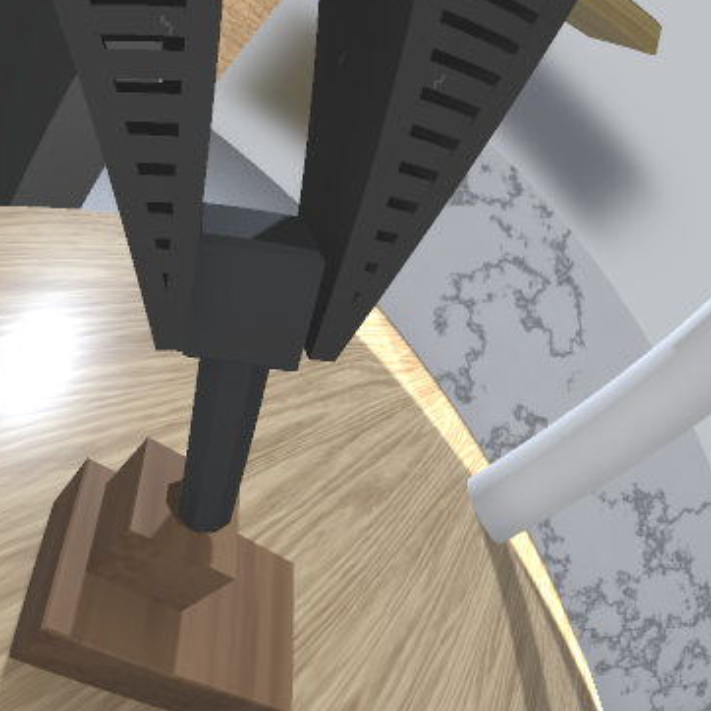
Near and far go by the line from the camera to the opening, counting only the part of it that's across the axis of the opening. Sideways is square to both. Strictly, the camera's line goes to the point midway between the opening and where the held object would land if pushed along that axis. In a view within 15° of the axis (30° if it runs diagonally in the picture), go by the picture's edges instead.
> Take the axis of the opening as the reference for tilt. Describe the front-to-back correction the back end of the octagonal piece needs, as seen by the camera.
Leaning away from the camera
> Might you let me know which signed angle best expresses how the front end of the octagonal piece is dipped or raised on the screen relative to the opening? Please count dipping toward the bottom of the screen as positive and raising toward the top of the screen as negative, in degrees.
+25°
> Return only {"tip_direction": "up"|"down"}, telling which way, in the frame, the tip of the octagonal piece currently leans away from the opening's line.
{"tip_direction": "down"}
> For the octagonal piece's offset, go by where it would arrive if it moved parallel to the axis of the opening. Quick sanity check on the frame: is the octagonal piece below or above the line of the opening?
Below
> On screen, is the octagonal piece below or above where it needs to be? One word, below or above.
below
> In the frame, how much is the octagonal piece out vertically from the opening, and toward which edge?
2.9 mm, toward the bottom edge
